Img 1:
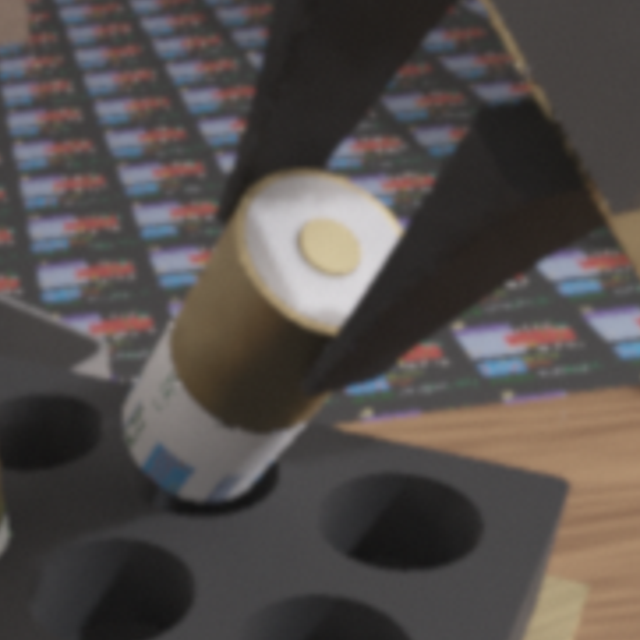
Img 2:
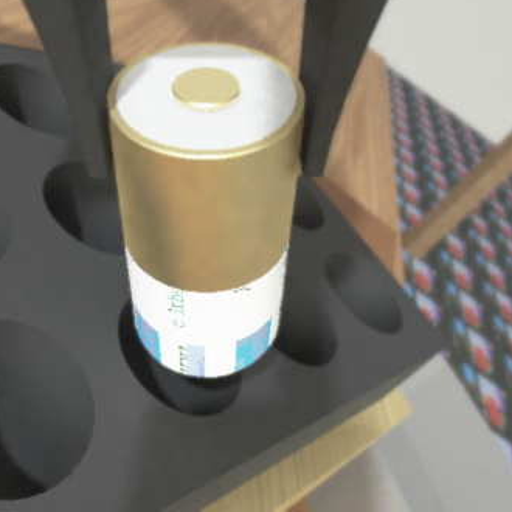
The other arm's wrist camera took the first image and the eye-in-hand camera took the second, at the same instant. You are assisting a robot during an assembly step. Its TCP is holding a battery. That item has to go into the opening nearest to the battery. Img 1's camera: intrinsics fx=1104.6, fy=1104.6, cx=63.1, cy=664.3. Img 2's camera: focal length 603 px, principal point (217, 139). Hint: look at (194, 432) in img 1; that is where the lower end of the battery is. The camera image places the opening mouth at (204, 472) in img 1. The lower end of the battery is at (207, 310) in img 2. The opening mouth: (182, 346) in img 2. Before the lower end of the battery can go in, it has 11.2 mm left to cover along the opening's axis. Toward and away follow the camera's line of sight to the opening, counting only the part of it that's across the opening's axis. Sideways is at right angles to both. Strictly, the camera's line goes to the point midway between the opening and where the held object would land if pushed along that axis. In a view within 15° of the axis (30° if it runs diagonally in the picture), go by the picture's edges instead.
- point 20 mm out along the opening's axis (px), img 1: (204, 393)
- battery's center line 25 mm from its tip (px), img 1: (241, 369)
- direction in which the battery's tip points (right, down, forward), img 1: [-0.26, 0.31, 0.92]
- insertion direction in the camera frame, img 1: [0.09, 0.71, 0.70]
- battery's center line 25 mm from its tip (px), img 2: (207, 237)
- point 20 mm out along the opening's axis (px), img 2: (229, 294)
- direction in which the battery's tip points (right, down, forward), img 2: [-0.01, 0.77, 0.63]
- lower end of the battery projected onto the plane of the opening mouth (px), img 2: (182, 338)
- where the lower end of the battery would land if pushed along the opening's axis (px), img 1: (195, 475)

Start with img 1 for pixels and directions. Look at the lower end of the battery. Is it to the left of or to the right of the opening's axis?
left

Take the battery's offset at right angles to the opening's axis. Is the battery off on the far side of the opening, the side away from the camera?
No

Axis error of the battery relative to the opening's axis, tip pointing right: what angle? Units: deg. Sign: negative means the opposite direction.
-21.5

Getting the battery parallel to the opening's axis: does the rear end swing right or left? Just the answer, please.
left

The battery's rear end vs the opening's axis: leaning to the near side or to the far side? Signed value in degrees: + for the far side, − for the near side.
-25.7
